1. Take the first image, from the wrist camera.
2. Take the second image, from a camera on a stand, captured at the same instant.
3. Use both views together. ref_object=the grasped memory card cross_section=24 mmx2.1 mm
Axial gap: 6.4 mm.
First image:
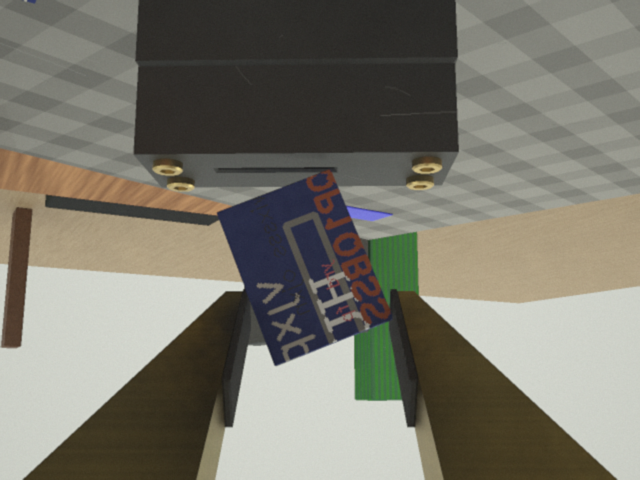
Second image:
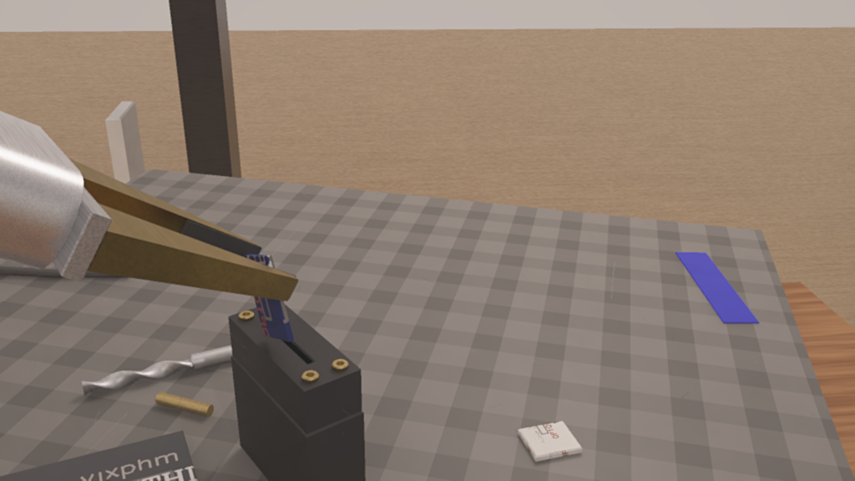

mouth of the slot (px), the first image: (275, 170)
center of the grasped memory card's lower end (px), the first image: (273, 191)
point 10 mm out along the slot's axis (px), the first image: (275, 216)
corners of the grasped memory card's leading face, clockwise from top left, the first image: (216, 211), (330, 168), (330, 171), (217, 214)
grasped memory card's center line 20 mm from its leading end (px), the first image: (311, 284)
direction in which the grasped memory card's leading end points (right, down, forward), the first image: [-0.37, -0.90, 0.22]
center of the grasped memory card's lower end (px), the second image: (278, 338)
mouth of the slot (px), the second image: (294, 347)
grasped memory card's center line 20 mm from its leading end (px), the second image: (265, 286)
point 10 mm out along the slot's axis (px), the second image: (293, 324)
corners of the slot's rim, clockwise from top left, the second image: (277, 334), (282, 332), (313, 361), (307, 363)
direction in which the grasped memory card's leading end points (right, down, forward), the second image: [0.23, 0.96, 0.14]
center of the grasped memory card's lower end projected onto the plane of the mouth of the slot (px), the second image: (279, 352)
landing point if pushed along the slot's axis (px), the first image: (274, 160)
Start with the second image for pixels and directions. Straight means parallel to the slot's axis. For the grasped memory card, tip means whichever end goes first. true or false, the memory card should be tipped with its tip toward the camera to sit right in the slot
false
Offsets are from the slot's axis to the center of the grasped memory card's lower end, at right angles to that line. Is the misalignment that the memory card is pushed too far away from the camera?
No
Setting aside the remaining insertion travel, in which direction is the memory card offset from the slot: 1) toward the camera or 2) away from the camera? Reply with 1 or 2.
1
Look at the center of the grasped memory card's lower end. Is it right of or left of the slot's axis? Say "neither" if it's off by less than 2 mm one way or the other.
left
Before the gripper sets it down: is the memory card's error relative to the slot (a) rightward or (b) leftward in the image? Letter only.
b
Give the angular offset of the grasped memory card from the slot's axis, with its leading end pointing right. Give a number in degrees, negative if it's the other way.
10
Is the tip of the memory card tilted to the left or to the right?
The tip is tilted to the right.
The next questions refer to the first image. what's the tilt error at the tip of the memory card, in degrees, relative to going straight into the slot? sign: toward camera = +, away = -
-3°
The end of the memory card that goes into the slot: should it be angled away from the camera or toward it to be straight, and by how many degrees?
Toward the camera, 3°
